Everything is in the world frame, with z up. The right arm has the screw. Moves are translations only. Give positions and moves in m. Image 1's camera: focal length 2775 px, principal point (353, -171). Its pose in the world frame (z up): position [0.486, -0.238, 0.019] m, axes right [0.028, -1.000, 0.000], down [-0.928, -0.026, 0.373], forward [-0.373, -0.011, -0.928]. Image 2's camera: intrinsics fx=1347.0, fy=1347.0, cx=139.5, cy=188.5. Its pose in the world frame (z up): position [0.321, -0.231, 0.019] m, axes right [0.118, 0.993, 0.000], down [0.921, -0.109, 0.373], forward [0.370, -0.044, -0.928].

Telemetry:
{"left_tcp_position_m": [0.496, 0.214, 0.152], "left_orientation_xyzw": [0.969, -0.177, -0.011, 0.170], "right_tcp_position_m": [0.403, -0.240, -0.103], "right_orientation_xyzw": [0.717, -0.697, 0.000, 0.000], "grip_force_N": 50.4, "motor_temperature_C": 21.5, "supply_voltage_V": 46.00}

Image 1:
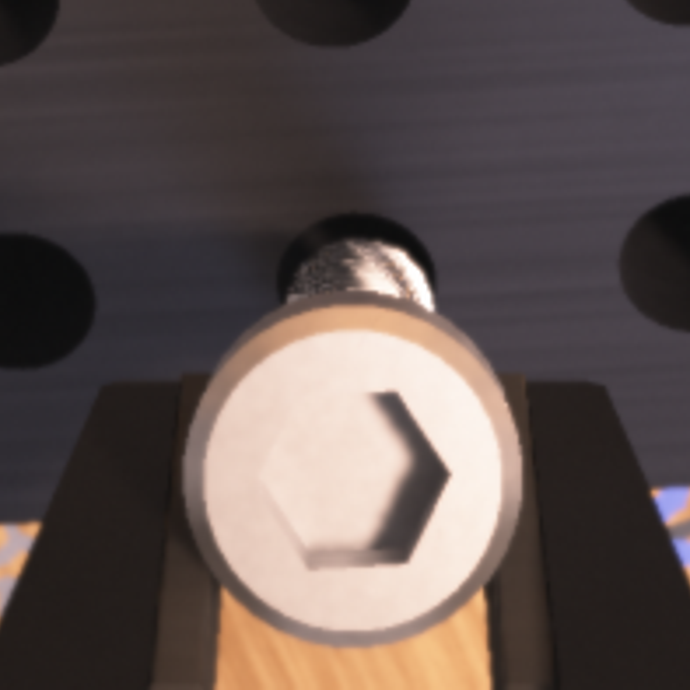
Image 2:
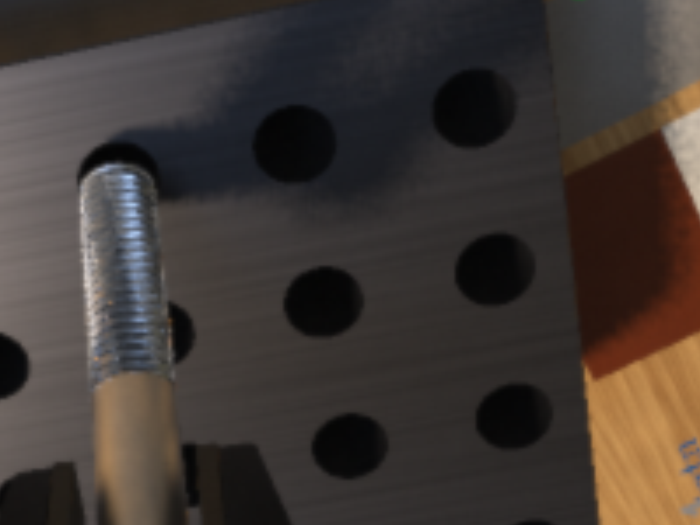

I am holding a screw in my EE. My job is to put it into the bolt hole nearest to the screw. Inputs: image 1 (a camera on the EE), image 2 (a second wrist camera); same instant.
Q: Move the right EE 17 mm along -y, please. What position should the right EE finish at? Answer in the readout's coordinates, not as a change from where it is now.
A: [0.403, -0.257, -0.103]
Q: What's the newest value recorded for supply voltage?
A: 46.00 V
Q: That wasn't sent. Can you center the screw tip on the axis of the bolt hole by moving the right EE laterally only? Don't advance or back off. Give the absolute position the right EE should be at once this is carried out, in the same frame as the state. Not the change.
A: [0.403, -0.240, -0.103]
